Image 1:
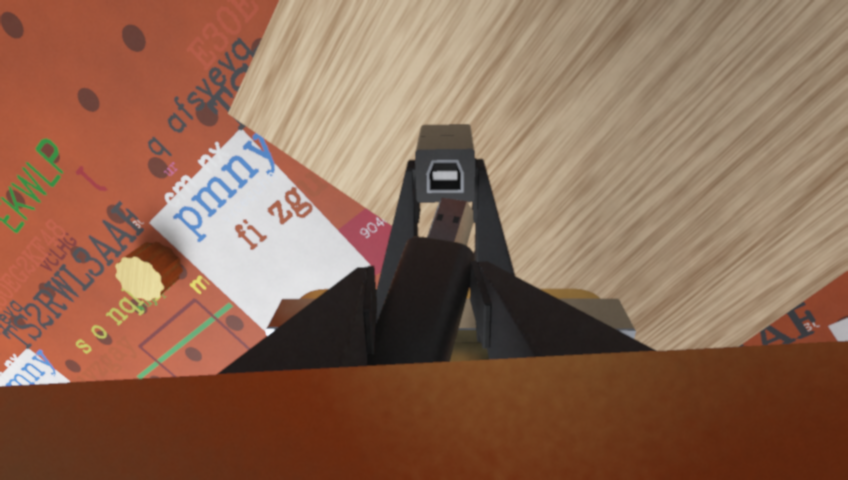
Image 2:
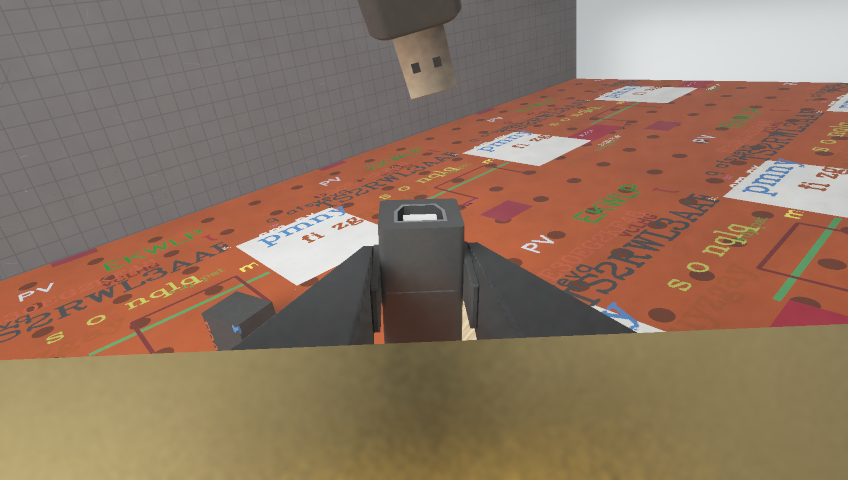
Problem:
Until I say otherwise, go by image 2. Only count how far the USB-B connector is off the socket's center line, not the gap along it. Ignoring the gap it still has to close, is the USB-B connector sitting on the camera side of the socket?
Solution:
No

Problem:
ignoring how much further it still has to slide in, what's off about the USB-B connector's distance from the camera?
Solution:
it's too far

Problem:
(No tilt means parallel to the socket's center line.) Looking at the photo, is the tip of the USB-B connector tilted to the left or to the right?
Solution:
To the right.

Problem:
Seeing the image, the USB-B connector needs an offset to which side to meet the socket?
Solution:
The left

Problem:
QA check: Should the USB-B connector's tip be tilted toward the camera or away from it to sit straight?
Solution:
The tip should be tilted 28° toward the camera.
